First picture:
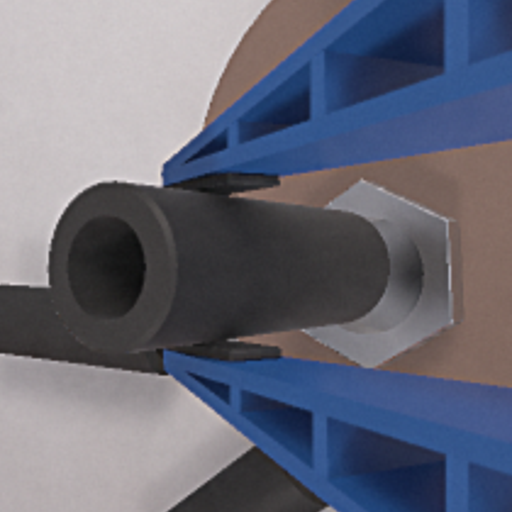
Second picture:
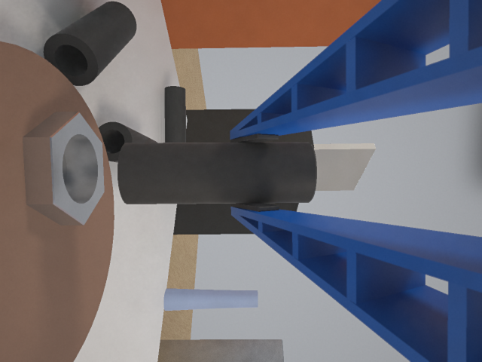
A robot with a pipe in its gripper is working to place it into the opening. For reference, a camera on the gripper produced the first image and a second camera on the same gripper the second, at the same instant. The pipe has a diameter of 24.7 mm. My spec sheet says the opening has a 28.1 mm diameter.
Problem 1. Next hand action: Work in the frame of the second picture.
Swing the pipe's rear end 2.5° toward the viewer, pivoting on its leading end. Move the pipe 2.1 mm toward the top of the picture. Then guide it straight in.
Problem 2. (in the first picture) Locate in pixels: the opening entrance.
(364, 275)
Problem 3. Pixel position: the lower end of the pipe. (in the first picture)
(335, 267)
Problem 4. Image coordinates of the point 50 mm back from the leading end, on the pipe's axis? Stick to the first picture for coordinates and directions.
(201, 267)
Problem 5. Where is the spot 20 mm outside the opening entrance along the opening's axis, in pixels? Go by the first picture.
(330, 277)
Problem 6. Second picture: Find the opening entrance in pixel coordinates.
(82, 169)
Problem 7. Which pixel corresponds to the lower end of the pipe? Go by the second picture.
(128, 173)
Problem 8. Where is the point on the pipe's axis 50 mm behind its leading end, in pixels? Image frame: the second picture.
(252, 172)
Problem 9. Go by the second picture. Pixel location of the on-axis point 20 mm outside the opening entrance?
(131, 168)
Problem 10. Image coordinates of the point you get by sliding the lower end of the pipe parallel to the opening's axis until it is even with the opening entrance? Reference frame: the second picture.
(81, 174)
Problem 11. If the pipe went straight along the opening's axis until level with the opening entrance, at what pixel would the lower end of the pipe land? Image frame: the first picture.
(368, 266)
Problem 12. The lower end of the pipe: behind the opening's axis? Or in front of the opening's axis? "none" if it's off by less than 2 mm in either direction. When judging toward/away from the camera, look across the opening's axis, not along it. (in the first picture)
none
